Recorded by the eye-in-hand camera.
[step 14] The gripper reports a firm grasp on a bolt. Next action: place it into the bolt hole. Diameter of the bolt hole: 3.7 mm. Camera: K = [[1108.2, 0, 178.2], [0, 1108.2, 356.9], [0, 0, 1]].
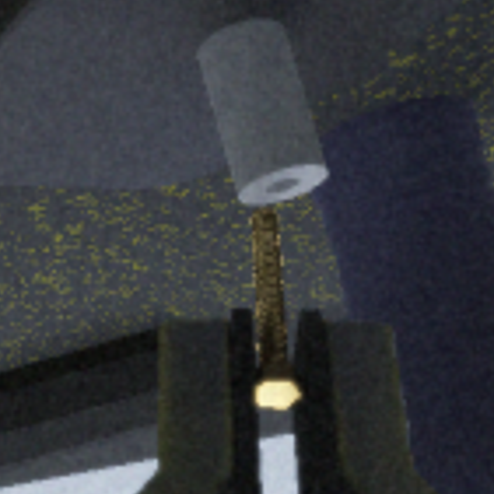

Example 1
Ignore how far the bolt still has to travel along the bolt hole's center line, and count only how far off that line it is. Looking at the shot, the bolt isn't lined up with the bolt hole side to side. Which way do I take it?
Right
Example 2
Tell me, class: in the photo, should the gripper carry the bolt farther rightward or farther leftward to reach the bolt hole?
It should carry it farther rightward.
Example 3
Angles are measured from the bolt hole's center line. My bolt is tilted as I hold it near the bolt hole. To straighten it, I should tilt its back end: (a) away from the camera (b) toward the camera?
a
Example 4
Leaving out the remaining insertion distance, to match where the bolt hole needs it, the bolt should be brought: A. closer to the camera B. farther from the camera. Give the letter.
A
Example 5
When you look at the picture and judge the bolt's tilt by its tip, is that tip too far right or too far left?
The tip is too far right.
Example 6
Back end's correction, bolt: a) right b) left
a
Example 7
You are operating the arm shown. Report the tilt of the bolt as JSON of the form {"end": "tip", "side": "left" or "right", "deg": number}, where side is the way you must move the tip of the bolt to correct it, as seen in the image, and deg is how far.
{"end": "tip", "side": "left", "deg": 8}
